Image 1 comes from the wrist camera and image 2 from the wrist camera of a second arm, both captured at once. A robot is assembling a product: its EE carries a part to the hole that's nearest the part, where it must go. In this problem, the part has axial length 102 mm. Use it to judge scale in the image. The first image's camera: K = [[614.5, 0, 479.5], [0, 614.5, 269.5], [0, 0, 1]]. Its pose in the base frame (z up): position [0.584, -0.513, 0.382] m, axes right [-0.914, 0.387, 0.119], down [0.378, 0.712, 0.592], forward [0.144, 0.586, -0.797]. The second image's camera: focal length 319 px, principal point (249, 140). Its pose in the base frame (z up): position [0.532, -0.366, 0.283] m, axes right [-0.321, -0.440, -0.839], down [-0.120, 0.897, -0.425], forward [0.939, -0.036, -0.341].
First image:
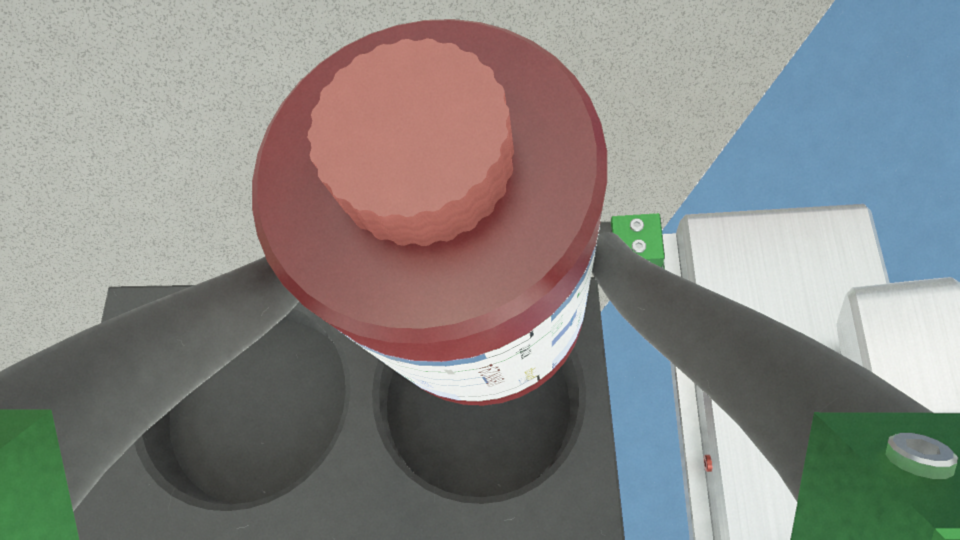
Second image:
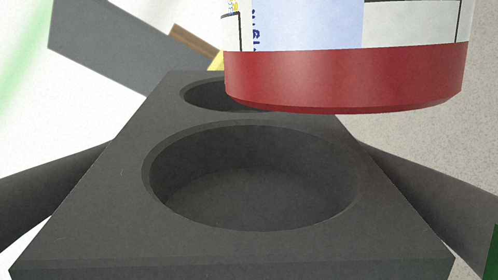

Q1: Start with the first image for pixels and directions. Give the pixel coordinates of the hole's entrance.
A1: (479, 389)
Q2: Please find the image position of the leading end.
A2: (480, 301)
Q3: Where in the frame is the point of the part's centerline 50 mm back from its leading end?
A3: (456, 243)
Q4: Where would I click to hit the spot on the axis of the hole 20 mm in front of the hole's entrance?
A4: (480, 376)
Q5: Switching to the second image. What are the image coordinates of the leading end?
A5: (332, 91)
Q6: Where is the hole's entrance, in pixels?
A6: (254, 157)
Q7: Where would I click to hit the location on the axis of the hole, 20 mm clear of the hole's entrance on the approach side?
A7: (256, 99)
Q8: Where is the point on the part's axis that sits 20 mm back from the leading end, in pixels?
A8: (335, 20)
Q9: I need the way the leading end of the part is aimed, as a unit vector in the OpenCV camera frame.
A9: [0.05, 0.95, 0.30]
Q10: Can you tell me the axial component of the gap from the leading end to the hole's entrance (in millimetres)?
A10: 22.5 mm
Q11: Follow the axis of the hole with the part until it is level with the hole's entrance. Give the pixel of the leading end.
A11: (324, 158)
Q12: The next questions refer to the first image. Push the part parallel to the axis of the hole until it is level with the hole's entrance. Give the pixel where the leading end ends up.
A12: (479, 323)
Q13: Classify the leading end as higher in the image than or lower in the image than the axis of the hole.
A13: Higher
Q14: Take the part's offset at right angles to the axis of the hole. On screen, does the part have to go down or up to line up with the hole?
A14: Down
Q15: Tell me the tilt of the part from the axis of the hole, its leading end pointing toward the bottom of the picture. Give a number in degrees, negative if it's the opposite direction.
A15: -3.3
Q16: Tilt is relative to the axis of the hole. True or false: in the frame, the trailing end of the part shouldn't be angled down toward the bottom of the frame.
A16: True
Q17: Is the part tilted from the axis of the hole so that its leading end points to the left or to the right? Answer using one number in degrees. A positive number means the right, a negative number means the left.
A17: 7.4
